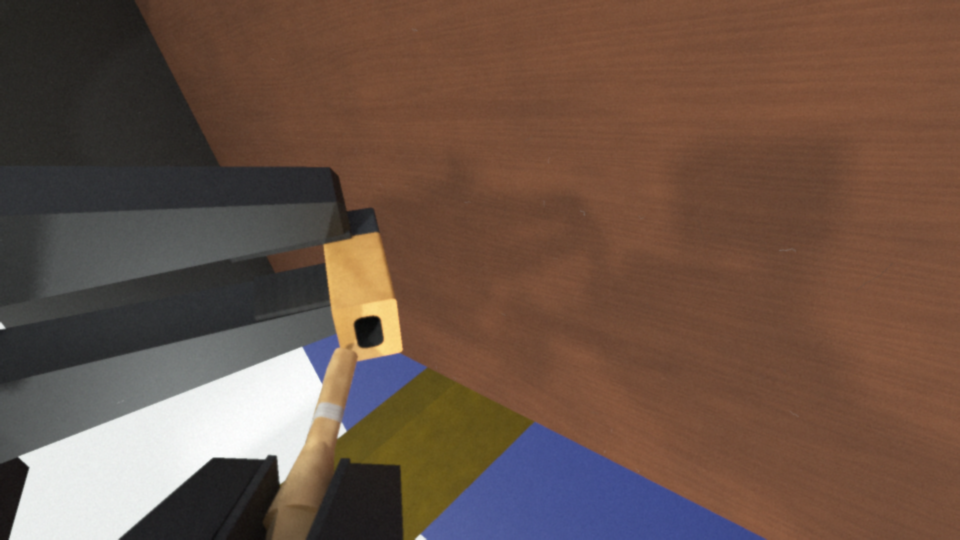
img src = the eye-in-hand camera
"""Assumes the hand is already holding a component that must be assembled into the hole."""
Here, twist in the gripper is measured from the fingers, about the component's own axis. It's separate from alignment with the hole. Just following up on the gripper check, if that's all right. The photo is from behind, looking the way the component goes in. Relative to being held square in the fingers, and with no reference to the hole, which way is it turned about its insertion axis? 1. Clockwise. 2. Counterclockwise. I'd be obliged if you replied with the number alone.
1
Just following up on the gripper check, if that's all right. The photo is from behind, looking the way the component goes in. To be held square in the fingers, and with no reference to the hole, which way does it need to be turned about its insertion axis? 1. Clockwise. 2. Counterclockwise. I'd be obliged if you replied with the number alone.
2
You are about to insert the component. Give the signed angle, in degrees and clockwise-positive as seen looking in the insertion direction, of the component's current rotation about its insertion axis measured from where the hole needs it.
+24°
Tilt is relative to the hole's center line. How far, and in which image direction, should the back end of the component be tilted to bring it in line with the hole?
18° to the right
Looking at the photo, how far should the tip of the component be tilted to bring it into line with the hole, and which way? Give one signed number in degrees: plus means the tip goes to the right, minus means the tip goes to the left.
-18°
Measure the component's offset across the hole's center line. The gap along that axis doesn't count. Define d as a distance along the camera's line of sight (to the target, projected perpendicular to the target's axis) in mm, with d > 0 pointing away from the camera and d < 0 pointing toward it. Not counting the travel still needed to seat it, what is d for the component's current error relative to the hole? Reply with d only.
3
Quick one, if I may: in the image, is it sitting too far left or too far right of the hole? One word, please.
left
